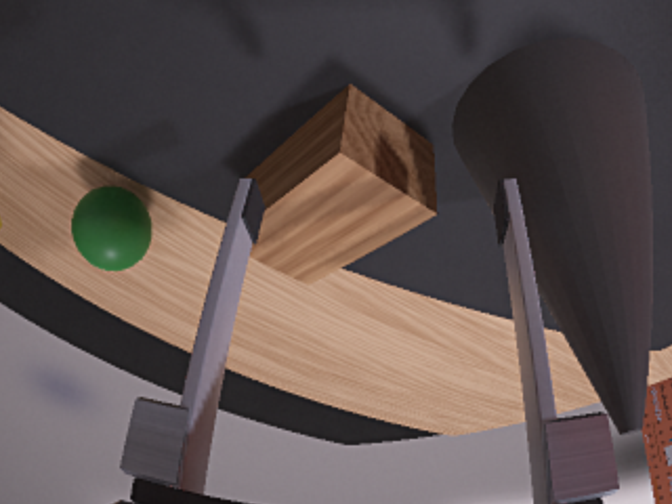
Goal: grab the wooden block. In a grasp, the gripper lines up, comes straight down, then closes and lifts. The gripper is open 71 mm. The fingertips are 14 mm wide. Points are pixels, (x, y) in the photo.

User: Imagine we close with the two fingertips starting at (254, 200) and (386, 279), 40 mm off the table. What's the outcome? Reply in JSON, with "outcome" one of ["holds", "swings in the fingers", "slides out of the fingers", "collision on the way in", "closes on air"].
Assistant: {"outcome": "closes on air"}
